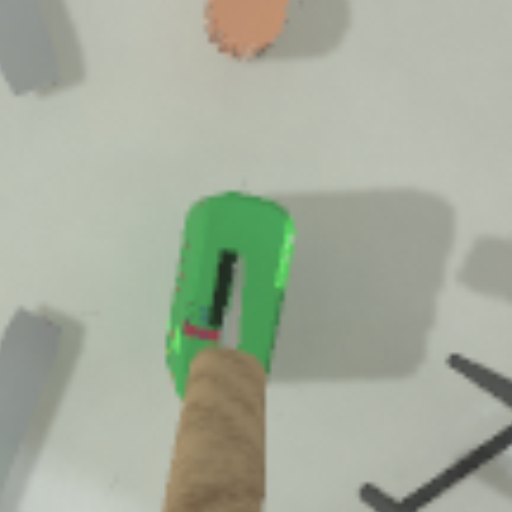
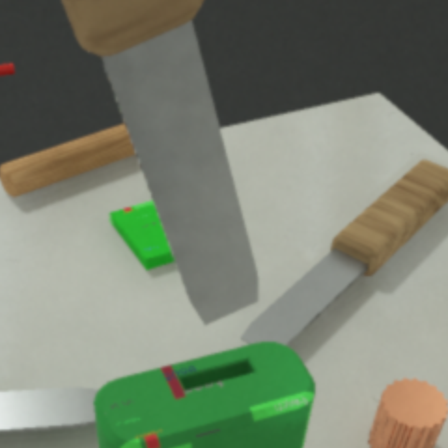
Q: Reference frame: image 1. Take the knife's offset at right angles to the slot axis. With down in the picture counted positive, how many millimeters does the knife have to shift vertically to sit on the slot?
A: 2 mm
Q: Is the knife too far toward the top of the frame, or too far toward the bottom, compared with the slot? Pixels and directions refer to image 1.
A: Too far toward the top
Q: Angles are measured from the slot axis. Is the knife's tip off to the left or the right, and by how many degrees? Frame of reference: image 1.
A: The right, 8.1°
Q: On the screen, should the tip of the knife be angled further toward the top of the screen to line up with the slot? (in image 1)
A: No
